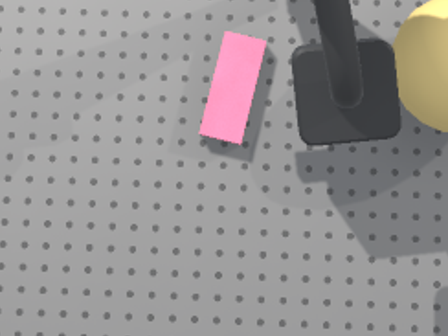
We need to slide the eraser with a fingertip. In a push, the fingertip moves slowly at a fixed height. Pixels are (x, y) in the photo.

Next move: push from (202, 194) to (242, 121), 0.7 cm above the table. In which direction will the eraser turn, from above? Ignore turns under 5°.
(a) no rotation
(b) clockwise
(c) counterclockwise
c
